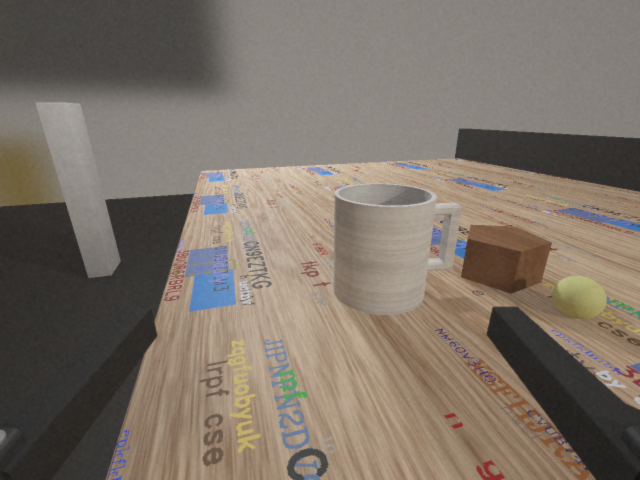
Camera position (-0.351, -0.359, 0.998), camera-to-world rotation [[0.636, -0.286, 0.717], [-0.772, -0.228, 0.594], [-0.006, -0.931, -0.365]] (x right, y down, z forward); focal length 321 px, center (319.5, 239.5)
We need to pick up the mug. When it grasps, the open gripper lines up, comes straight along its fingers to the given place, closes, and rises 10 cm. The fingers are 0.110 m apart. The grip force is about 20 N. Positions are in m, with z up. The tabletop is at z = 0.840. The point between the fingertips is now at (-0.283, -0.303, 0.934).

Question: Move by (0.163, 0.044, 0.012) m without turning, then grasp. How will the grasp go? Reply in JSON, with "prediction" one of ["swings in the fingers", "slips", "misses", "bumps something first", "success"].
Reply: {"prediction": "misses"}

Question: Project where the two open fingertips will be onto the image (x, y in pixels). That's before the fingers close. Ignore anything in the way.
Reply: (339, 187) and (484, 186)

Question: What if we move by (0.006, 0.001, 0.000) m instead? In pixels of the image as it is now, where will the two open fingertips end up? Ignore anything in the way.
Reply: (170, 313) and (491, 312)

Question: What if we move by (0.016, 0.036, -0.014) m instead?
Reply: (158, 301) and (403, 300)
